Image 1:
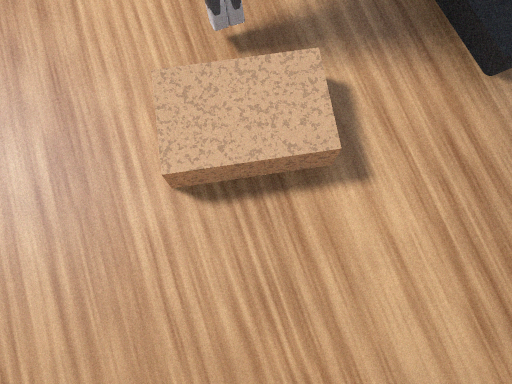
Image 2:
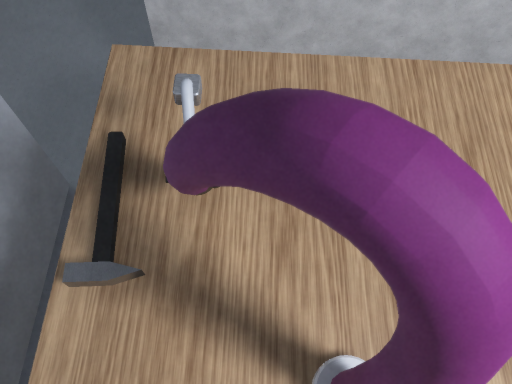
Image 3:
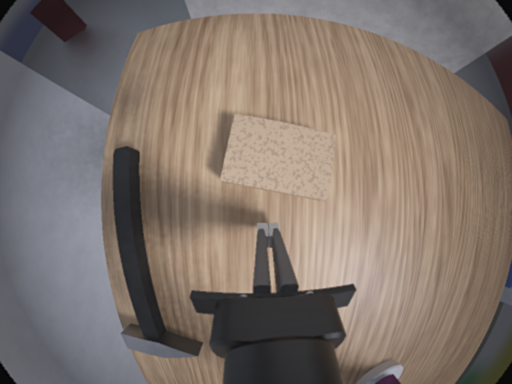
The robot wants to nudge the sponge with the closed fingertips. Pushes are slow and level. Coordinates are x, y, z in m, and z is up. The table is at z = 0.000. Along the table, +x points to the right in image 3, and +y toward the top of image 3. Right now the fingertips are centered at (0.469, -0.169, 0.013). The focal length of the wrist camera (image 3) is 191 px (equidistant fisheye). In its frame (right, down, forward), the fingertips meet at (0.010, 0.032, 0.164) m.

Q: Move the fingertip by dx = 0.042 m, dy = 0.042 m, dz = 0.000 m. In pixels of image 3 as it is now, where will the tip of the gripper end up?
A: (314, 181)

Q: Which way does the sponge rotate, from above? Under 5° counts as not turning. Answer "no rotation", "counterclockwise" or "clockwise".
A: counterclockwise

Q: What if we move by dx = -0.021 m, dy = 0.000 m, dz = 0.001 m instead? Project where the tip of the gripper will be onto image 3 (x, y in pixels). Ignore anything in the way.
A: (243, 228)

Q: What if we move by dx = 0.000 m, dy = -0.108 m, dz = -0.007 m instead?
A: (265, 324)

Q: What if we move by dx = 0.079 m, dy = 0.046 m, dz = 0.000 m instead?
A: (349, 177)
